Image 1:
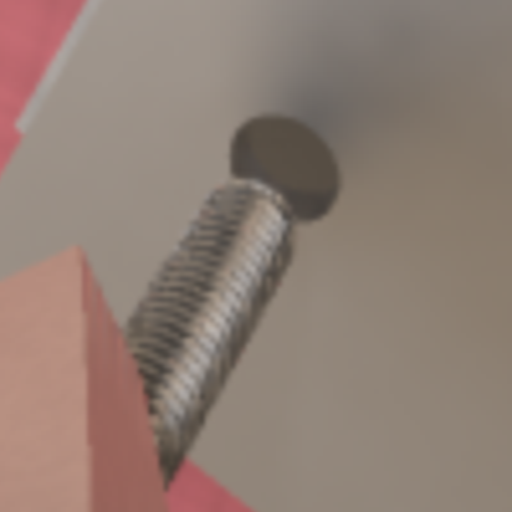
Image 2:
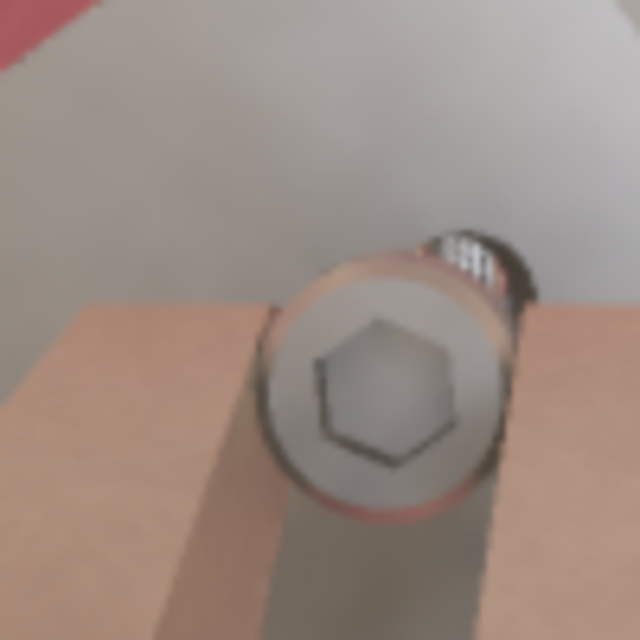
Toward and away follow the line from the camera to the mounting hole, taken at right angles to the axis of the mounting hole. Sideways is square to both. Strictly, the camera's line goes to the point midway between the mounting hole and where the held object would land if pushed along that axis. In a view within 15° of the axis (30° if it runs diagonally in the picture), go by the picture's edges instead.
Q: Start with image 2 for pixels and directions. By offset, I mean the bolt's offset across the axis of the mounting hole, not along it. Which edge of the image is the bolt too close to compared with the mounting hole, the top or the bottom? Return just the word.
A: top
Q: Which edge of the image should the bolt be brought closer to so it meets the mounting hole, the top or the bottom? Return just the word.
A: bottom
